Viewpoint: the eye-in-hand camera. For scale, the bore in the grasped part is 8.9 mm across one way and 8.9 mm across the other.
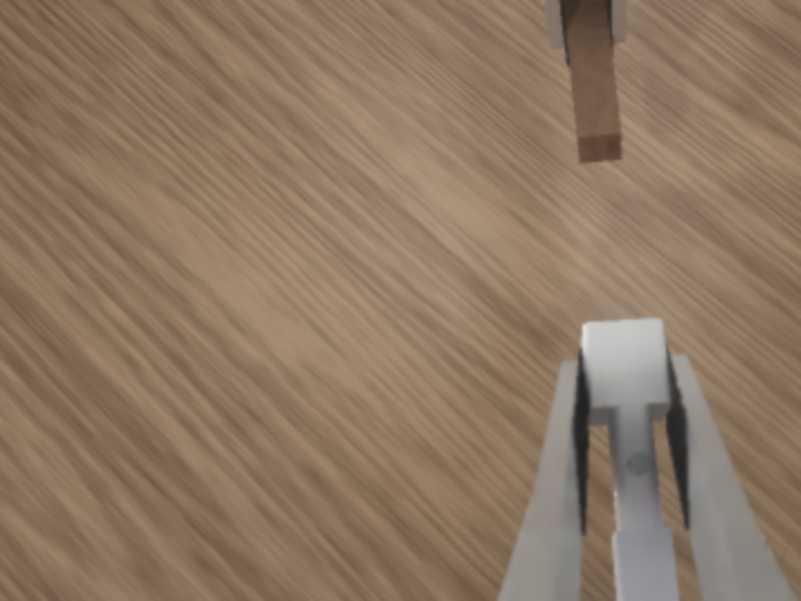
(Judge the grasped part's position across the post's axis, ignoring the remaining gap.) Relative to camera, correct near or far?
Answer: Near
